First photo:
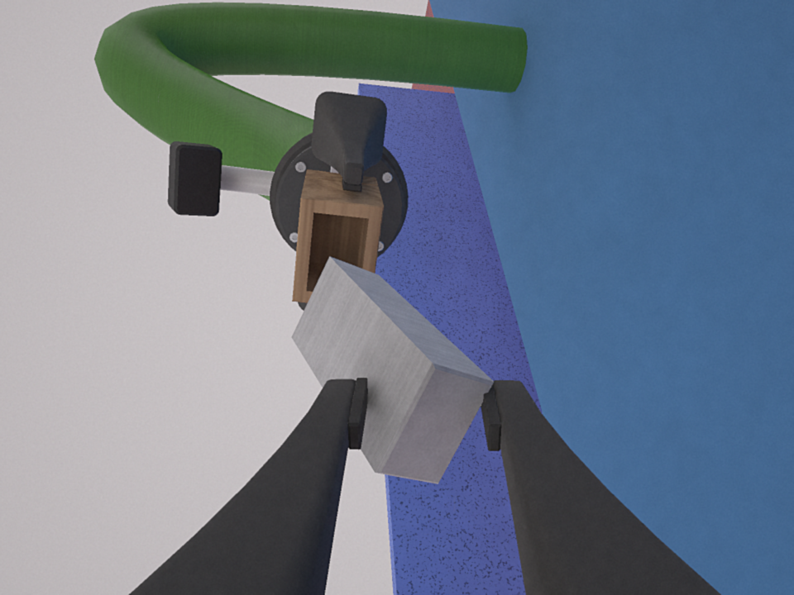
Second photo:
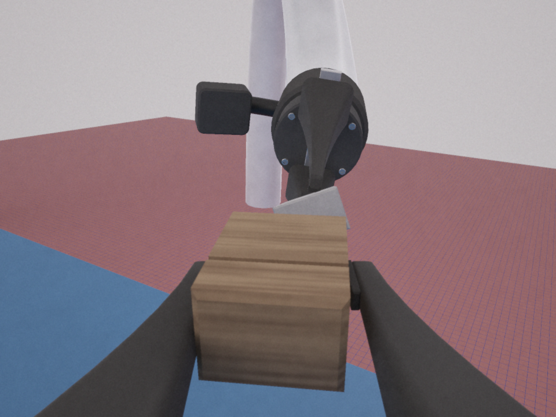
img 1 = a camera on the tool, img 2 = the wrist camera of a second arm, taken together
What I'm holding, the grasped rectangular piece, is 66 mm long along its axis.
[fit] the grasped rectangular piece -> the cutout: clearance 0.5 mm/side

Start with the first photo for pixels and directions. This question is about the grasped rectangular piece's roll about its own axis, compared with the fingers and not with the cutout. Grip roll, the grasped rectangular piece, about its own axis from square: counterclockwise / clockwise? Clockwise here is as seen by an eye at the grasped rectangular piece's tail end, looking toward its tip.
Clockwise

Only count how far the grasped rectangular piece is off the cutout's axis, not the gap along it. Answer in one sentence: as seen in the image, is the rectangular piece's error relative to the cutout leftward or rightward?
Its error is leftward.

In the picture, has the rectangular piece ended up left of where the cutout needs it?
Yes

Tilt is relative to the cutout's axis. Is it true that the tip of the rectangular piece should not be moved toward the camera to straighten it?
Yes

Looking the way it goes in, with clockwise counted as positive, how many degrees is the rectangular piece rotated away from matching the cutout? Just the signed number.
+20

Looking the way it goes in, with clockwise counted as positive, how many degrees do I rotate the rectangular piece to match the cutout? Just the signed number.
-20

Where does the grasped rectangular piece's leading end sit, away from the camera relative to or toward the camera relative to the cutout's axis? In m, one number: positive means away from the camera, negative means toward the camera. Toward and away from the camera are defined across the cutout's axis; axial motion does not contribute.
0.0061

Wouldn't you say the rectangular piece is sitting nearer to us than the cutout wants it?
No

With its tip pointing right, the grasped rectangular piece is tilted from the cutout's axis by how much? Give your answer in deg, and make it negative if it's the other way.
-19
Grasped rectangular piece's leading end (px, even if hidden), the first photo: [334, 304]
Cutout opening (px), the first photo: [337, 255]
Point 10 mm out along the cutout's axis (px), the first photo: [337, 265]
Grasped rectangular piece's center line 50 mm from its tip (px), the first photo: [405, 389]
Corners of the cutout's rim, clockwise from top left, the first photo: [313, 212], [368, 218], [359, 296], [306, 291]
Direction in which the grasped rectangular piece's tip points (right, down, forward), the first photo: [-0.41, -0.37, 0.83]
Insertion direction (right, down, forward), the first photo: [-0.09, -0.37, 0.93]
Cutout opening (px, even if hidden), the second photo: [288, 250]
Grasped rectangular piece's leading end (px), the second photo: [311, 218]
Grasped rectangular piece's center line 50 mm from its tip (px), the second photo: [314, 210]
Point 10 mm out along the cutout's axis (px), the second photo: [291, 237]
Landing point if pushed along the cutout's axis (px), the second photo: [306, 251]
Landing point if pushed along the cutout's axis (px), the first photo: [334, 272]

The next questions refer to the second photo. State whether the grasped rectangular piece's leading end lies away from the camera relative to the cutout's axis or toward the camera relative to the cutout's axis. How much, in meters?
Toward, 0.0009 m

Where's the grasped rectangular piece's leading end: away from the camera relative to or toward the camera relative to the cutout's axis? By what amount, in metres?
Toward, 0.0009 m
